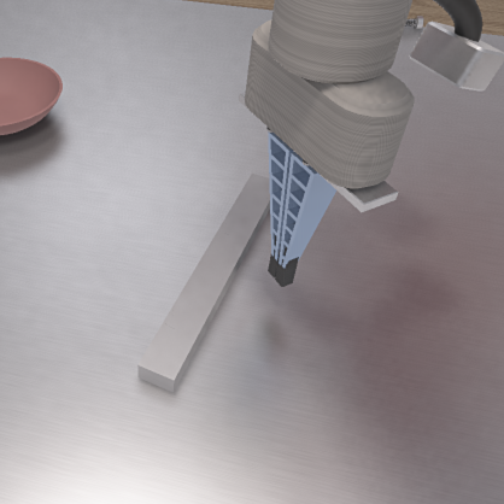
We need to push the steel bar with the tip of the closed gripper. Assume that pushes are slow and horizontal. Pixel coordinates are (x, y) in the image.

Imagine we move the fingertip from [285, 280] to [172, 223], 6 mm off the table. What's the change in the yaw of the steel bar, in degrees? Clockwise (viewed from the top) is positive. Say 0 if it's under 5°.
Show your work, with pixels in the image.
In the image, it goes mostly left.
The center of mass is at [218, 265].
The push's line passes above the center of mass.
Pushing left, above the center of mass, turns it counterclockwise.
Answer: -35
